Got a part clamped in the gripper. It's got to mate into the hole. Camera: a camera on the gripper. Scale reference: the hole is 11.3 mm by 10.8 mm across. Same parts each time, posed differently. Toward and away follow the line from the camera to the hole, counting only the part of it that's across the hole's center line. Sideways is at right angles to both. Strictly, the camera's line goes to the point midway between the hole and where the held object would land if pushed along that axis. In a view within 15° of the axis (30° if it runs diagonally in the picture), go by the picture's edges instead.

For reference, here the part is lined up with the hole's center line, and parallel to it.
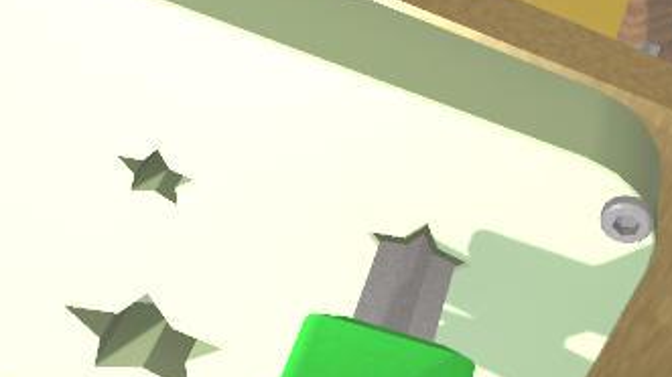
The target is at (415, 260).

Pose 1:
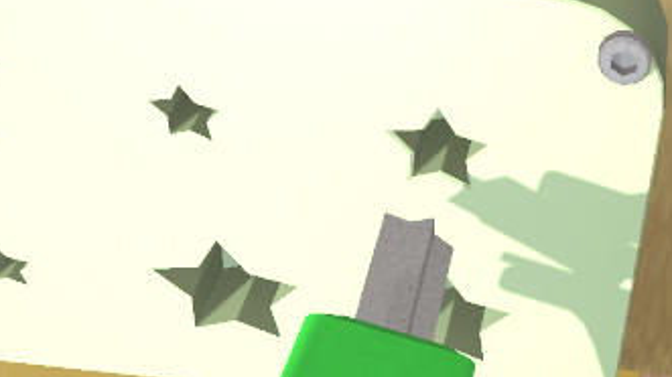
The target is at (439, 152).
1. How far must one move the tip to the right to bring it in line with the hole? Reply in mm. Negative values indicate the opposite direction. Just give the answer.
0.0
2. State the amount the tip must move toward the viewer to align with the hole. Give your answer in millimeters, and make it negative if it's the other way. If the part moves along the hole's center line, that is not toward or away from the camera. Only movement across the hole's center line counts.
4.5
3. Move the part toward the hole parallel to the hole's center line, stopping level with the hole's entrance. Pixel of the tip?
(431, 178)
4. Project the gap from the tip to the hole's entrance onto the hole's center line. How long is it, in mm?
10.8 mm

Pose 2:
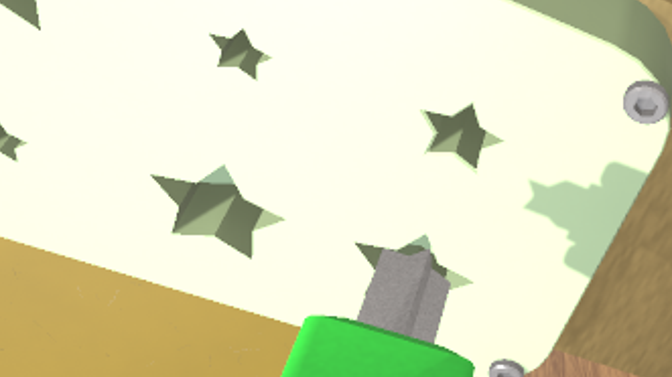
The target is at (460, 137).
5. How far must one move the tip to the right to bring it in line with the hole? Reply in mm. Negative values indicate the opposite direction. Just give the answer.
0.6
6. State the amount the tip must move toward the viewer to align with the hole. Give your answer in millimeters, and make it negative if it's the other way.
1.4
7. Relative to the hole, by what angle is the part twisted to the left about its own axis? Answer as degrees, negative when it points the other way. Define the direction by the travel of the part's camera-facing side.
-12
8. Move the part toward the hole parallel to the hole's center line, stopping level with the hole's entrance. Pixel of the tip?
(454, 143)
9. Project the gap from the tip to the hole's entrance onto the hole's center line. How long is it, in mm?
26.1 mm

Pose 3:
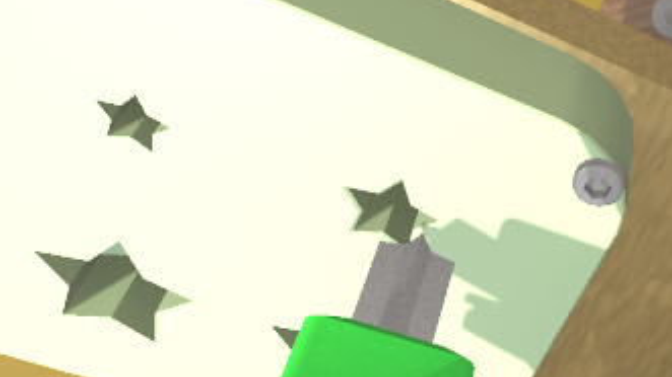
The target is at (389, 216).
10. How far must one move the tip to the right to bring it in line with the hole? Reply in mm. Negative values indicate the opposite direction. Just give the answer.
-4.5
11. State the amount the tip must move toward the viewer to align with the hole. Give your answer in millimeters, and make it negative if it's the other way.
0.1
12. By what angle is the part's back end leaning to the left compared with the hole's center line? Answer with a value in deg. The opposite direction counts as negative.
0
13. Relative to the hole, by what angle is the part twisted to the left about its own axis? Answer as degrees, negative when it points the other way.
5
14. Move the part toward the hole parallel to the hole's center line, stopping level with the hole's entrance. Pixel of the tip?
(425, 229)
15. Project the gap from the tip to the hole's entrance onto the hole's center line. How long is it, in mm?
5.7 mm

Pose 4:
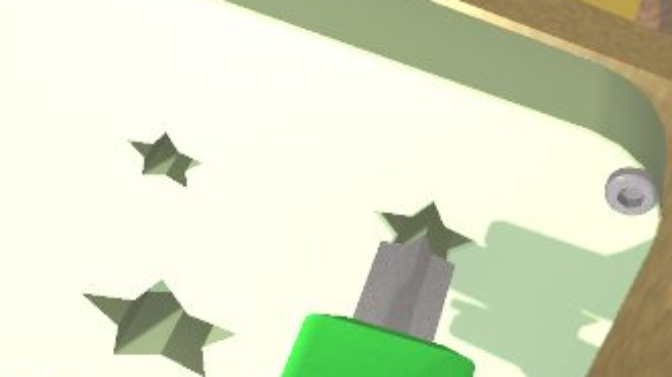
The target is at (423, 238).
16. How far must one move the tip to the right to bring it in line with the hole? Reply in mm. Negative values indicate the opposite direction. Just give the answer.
0.1
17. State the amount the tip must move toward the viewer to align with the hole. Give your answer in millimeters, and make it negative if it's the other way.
1.5
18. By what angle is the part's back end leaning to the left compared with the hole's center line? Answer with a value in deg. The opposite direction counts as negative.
0
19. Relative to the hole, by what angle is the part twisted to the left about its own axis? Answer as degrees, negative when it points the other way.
-2
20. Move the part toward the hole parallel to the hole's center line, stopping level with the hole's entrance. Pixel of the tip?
(420, 247)
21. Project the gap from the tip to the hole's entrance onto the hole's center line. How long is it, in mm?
2.6 mm

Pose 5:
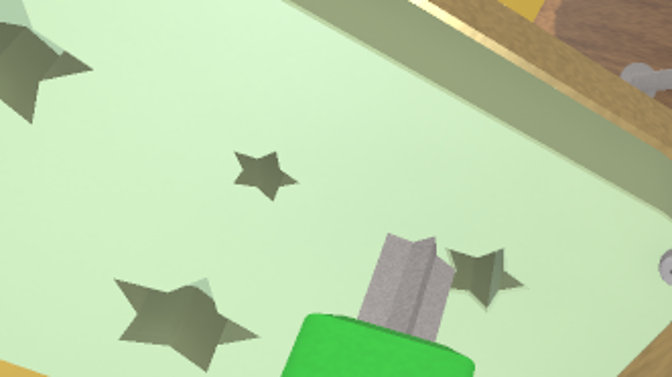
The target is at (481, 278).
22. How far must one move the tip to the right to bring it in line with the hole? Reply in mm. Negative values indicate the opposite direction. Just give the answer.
8.3
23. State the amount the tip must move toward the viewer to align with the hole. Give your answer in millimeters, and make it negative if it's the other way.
-8.6
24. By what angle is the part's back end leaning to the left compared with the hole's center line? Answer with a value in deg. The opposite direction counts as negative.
3
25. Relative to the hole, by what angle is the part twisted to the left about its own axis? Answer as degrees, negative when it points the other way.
-3
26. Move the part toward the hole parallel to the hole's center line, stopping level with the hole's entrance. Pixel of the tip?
(426, 215)
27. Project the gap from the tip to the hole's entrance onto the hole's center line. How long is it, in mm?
8.4 mm

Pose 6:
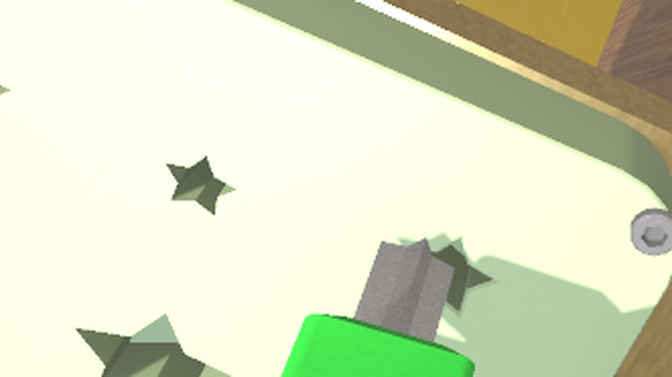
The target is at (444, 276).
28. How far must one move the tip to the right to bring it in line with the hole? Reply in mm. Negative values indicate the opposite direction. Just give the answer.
3.9
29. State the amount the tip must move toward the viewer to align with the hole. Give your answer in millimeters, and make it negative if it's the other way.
-2.3
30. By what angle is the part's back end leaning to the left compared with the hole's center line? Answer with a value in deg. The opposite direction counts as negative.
0
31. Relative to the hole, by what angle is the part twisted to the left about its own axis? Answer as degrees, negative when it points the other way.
-1
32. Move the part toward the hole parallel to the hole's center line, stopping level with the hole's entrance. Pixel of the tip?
(418, 252)
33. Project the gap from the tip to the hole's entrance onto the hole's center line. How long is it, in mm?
2.3 mm

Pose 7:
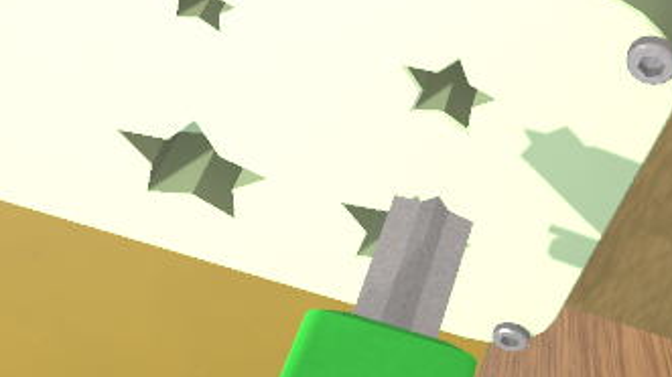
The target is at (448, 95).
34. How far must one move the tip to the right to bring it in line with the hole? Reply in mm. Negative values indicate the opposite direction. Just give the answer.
-2.4
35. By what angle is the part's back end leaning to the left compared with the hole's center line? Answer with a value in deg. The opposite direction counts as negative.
1
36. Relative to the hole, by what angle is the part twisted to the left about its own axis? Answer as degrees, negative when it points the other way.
0
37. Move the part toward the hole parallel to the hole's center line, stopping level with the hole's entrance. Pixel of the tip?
(468, 99)
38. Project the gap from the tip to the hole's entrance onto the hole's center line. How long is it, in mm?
19.8 mm
